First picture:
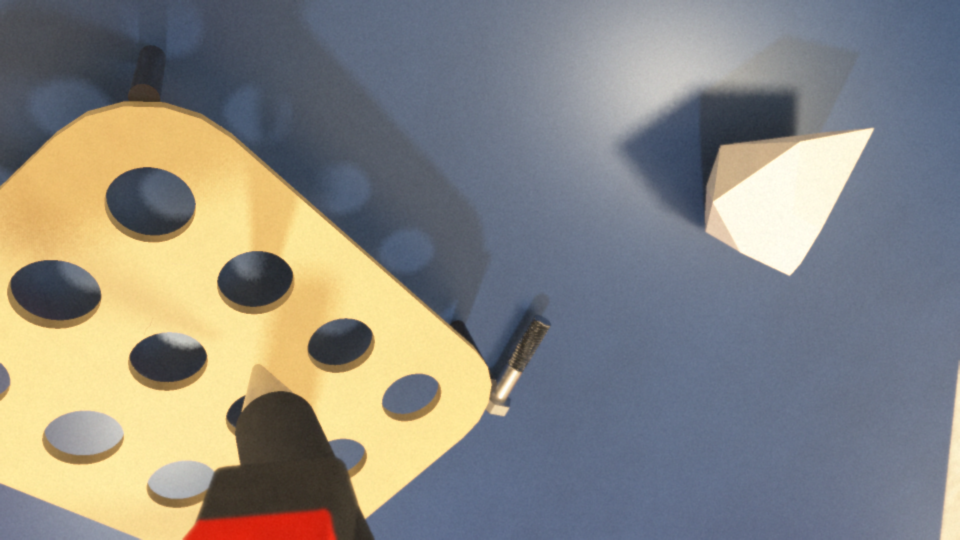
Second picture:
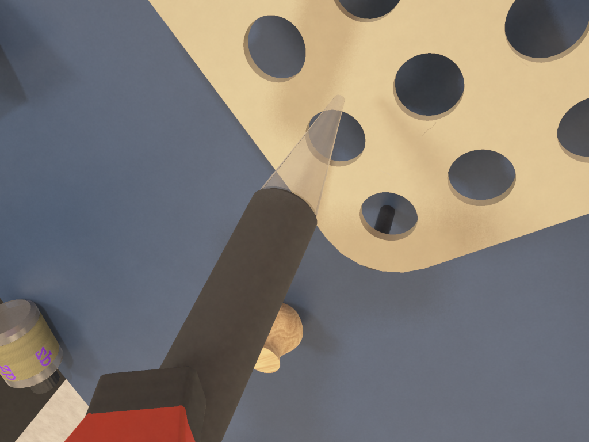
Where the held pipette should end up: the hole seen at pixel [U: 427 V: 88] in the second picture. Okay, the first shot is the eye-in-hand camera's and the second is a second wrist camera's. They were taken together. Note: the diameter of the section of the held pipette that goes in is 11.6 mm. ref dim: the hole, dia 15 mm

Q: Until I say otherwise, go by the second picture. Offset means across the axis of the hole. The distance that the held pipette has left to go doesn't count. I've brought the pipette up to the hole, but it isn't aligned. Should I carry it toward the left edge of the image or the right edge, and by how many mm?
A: The right edge, 16.1 mm

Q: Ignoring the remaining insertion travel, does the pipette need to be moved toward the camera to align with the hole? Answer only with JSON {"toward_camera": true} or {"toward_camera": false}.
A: {"toward_camera": true}

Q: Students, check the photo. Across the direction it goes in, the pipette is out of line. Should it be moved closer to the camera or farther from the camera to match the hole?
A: Closer

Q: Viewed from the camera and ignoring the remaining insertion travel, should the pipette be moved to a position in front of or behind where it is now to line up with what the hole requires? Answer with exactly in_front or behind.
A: in_front

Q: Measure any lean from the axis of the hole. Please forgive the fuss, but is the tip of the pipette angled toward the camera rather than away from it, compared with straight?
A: Yes

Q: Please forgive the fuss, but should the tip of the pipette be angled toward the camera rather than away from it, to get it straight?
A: No

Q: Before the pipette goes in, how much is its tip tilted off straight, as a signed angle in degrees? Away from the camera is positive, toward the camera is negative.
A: -19.9°
